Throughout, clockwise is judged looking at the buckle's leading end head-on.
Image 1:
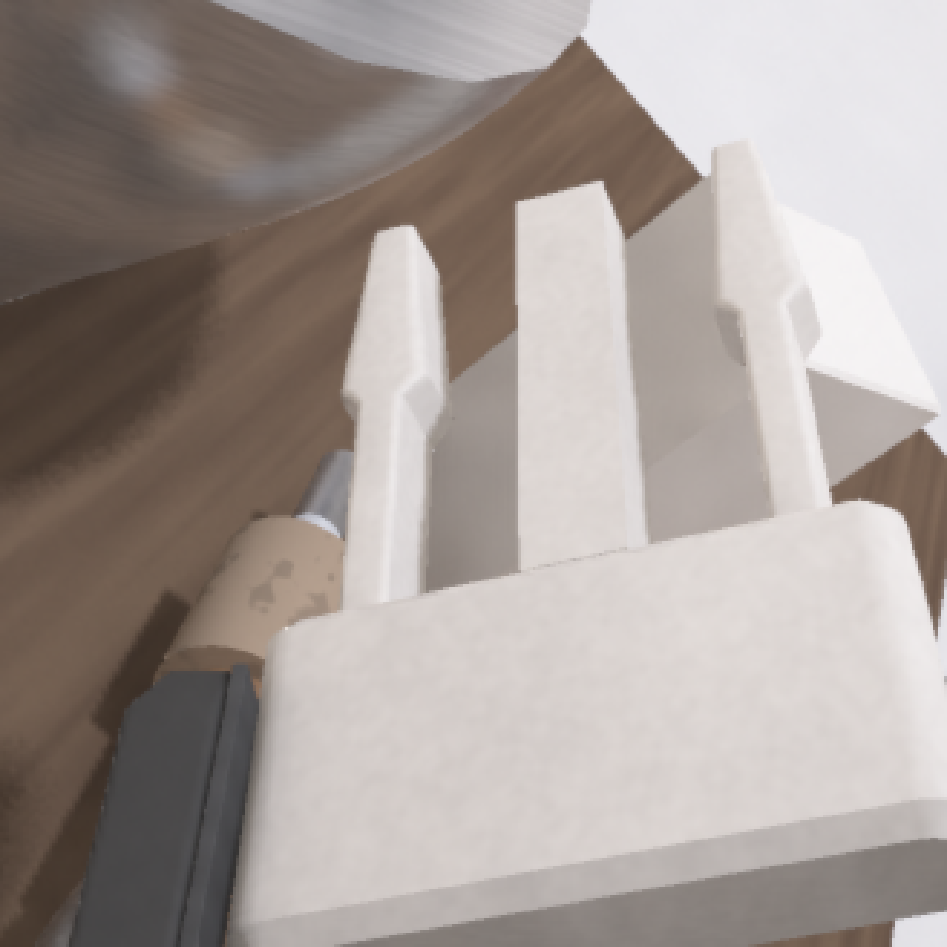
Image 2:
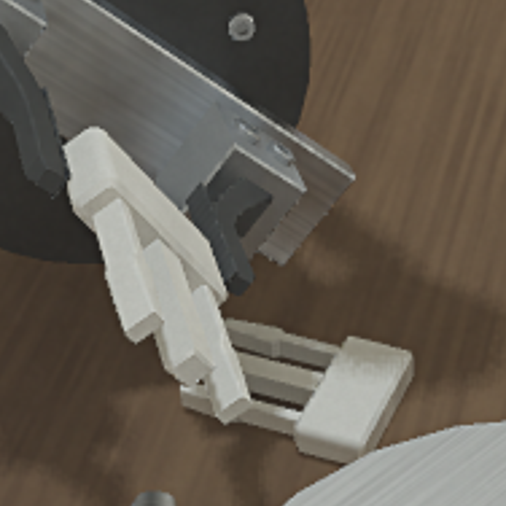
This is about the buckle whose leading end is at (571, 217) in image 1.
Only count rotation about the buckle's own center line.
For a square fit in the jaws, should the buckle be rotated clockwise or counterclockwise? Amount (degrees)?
16° counterclockwise
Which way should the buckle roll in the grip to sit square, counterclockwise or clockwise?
counterclockwise
